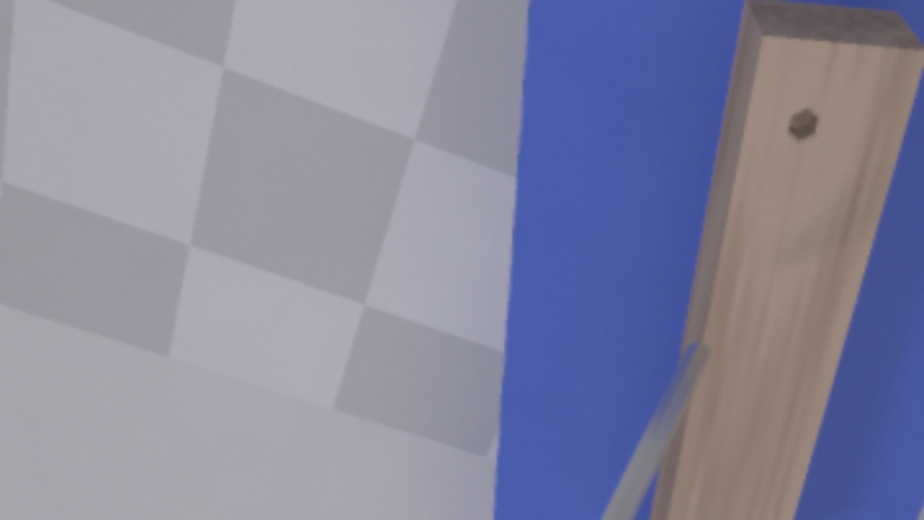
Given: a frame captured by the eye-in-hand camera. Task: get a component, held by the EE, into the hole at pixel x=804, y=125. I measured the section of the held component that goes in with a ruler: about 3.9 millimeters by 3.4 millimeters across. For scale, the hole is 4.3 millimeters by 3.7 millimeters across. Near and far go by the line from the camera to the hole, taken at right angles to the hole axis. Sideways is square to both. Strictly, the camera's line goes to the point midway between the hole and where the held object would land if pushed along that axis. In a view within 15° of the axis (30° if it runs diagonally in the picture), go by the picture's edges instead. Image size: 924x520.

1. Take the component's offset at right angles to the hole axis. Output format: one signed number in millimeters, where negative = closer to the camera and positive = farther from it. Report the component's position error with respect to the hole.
21
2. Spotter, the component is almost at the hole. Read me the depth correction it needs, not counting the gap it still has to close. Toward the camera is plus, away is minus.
+21 mm
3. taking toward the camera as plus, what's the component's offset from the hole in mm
-21 mm
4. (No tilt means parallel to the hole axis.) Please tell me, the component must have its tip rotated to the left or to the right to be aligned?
To the left.
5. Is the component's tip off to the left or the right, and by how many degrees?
The right, 22°
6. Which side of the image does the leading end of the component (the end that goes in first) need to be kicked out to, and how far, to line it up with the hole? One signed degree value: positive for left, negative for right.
22°
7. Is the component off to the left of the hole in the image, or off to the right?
It's off to the left.
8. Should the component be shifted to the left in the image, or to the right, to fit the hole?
It should be shifted to the right.
